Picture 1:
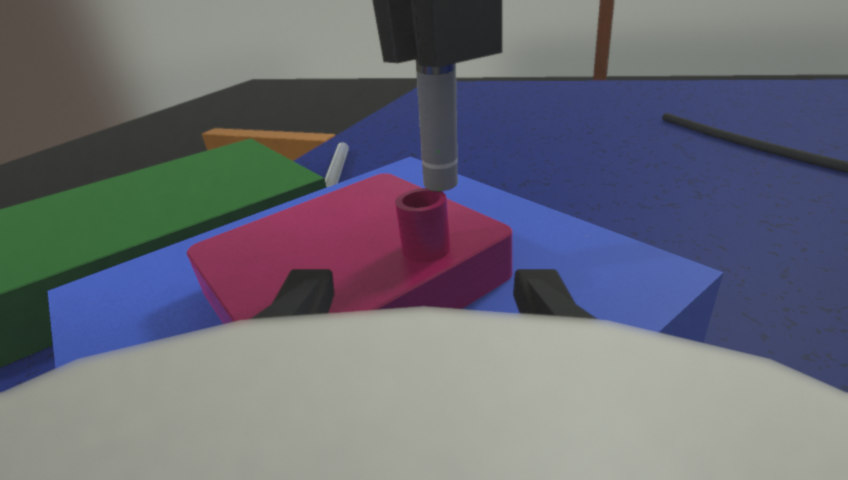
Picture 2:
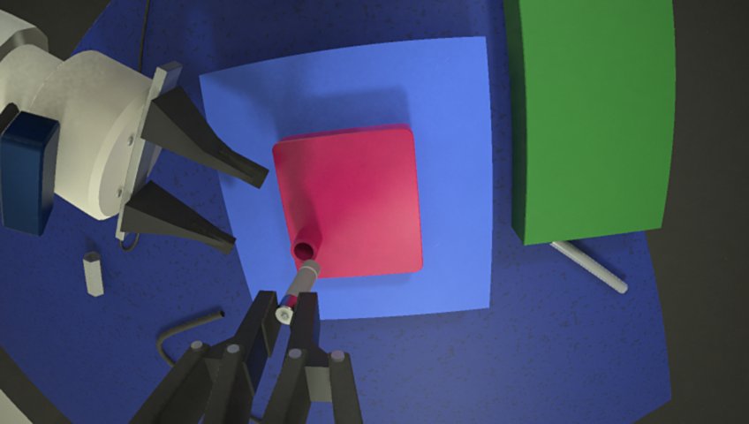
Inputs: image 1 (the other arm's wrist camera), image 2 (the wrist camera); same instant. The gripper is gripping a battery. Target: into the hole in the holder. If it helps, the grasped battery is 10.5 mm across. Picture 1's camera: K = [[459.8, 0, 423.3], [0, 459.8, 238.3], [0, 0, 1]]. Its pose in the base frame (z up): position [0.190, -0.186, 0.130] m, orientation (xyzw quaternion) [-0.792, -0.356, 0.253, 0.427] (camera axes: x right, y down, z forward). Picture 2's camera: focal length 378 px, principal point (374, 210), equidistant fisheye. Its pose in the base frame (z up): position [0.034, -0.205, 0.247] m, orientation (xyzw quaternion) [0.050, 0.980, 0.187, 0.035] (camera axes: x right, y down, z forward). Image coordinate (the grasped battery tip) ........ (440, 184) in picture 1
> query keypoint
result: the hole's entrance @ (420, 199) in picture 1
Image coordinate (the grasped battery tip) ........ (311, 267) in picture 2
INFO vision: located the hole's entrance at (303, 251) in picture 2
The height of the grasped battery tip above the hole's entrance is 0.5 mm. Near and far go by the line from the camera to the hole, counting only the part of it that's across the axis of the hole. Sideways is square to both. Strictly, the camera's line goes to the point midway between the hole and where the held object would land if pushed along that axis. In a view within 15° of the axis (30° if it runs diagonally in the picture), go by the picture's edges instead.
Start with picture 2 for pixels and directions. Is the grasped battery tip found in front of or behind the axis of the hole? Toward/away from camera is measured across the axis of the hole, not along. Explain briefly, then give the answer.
Picture 2: tip at (311, 267), hole at (303, 251)
Picture 1: tip at (440, 184), hole at (420, 199)
Let g be the gap along the axis, d the offset away from picture 2's camera, and s the offset to the right in picture 2
s ≈ 7.3 mm
In picture 2 it looks 6.2 mm out along the axis: 0.52 g + 0.86 d - 0.03 s = 6.2
In picture 1 it looks 3.9 mm out along the axis: 0.9 g + 0.04 d + 0.43 s = 3.9
Solving: g = 0.5 mm, d = 7.1 mm
Answer: behind
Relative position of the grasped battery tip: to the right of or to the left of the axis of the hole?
right
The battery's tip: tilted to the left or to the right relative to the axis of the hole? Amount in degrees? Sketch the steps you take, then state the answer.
Tip at (311, 267)
30 mm back along its center line: (294, 298)
If it were straight, that would be at (299, 299)
The difference has a component of 4.6 px to the left
At about 2.08 px/mm, that's 4.6 / 2.08 = 2.2 mm
Its rear end leans asin(2.2 / 30) = 4° that way, so its tip points to the right
Answer: right, 4°
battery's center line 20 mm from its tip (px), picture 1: (438, 120)
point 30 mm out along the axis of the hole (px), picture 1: (409, 94)
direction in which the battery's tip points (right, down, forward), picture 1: [0.06, 0.82, 0.57]
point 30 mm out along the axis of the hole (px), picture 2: (290, 281)
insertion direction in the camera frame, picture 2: [0.05, -0.37, 0.93]
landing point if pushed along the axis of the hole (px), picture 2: (311, 267)
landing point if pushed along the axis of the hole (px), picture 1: (440, 185)
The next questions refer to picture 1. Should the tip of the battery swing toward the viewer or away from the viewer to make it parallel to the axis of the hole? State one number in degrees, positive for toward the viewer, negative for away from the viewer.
4
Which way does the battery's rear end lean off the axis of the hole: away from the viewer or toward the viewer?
toward
